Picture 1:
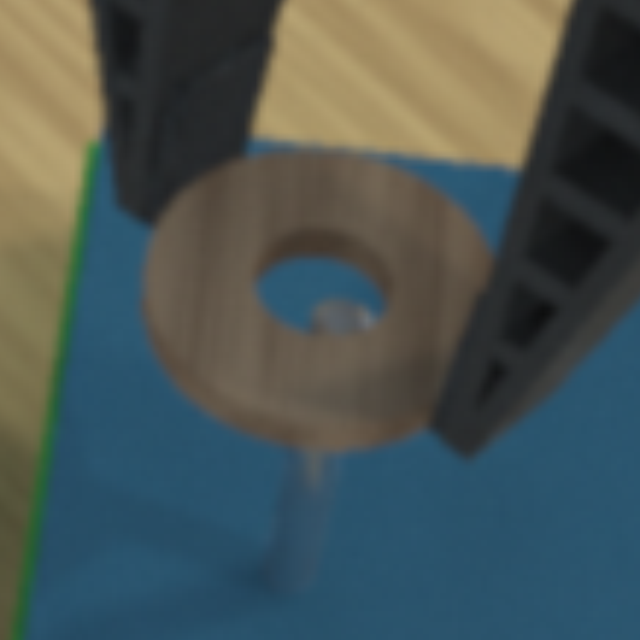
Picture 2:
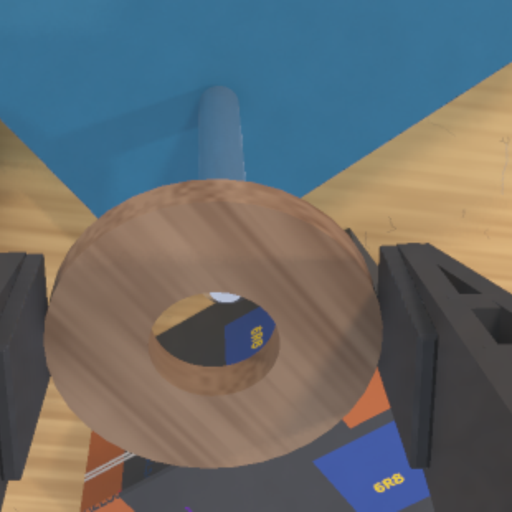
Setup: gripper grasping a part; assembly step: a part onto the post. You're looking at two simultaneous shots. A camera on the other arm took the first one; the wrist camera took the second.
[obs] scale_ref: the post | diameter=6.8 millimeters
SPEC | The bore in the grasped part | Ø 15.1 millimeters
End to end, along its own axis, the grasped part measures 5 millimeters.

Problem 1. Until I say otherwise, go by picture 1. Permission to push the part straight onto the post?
Yes. It's lined up and straight, so push it straight on.
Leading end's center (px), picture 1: [317, 310]
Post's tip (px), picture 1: [342, 316]
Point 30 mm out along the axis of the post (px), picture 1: [383, 126]
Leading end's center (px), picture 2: [213, 318]
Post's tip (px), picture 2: [226, 287]
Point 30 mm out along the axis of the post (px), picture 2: [235, 493]
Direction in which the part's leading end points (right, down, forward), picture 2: [-0.04, -0.44, 0.90]
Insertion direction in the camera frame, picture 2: [-0.03, -0.44, 0.90]
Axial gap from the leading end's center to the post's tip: 2.1 mm
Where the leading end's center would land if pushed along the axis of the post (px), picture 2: [213, 306]
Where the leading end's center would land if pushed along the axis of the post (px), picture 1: [315, 322]

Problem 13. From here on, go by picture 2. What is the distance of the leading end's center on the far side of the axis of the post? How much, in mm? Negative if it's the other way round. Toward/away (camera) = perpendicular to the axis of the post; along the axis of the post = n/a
2.8

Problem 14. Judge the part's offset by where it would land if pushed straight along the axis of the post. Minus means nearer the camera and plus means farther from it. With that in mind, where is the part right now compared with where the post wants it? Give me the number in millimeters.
+2.8 mm
